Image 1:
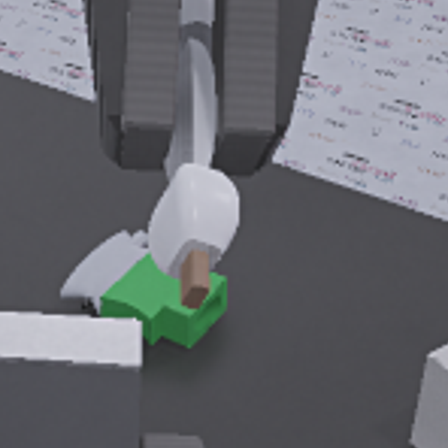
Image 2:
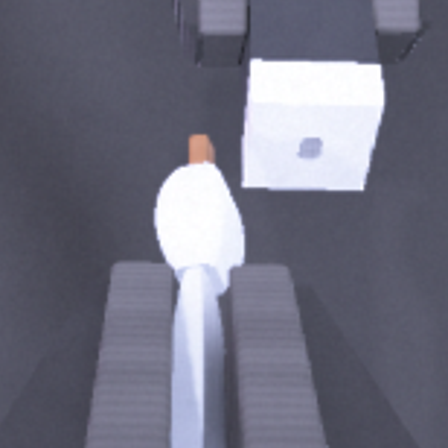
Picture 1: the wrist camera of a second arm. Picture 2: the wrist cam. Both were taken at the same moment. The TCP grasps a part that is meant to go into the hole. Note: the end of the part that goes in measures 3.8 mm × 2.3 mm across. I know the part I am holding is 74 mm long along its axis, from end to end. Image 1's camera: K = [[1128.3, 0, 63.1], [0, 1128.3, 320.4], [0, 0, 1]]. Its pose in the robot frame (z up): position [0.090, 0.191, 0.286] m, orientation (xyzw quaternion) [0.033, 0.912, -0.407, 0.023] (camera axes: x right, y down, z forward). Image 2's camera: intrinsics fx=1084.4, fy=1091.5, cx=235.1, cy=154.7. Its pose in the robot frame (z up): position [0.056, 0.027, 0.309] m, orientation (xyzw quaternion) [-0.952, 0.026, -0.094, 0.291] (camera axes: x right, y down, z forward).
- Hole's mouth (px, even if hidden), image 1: [61, 367]
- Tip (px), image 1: [195, 297]
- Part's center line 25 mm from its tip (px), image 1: [190, 153]
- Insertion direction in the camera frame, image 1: [-0.06, 0.73, -0.68]
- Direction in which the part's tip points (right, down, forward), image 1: [-0.06, 0.73, -0.68]
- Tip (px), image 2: [201, 144]
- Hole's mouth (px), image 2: [310, 148]
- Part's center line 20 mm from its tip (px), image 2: [200, 290]
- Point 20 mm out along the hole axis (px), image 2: [320, 283]
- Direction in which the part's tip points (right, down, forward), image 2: [-0.01, -0.78, 0.63]
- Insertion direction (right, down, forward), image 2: [-0.01, -0.78, 0.63]
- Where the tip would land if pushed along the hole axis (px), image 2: [201, 109]
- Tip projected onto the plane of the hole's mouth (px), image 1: [196, 334]

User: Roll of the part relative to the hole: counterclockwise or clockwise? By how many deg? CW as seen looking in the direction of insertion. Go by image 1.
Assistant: Unclear from this view: somewhere between 15.0° counterclockwise and 46.0° counterclockwise. I'd look again from closer, or from another side.

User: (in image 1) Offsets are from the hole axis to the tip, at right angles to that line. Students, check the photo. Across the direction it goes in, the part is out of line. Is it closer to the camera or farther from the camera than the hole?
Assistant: Closer

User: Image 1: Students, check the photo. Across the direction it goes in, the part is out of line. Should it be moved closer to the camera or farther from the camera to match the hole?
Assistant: Farther

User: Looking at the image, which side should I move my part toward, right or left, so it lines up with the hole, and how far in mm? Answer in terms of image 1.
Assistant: Left, 14.4 mm

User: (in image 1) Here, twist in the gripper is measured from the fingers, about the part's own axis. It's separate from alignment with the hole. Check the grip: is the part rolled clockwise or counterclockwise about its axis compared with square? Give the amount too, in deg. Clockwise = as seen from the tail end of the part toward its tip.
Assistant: Unclear from this view: probably between 2.0° counterclockwise and 34.0° counterclockwise. I'd look again from closer, or from another side.

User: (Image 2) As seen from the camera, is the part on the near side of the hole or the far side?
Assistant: near
